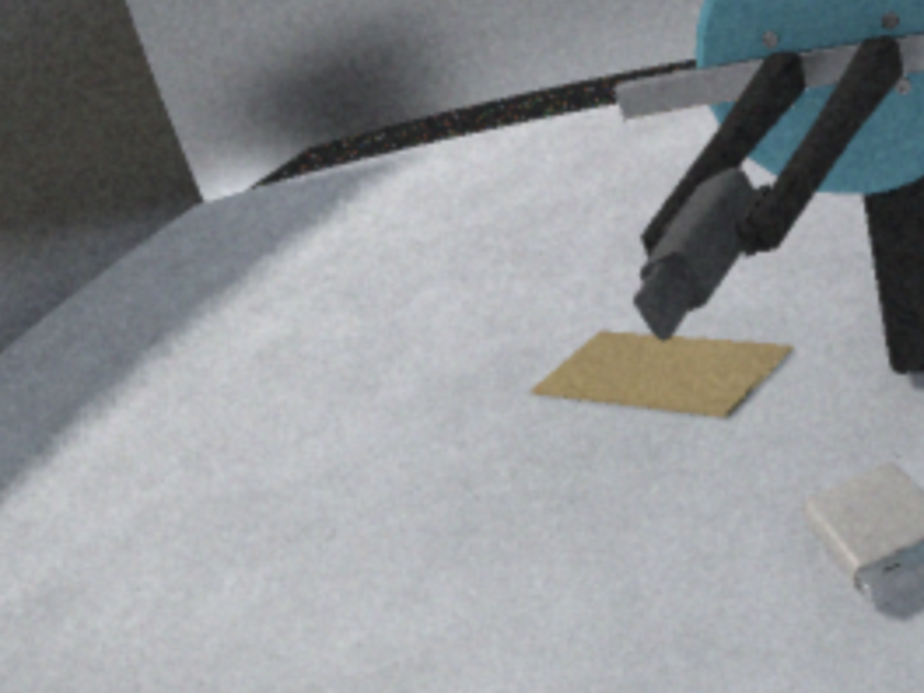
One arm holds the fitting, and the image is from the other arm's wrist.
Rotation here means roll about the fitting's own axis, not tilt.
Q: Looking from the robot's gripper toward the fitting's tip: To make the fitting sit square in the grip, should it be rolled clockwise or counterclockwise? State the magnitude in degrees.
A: Counterclockwise, 16.9 degrees

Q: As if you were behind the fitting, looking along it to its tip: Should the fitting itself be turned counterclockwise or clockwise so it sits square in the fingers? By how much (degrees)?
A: Counterclockwise, 16.9 degrees
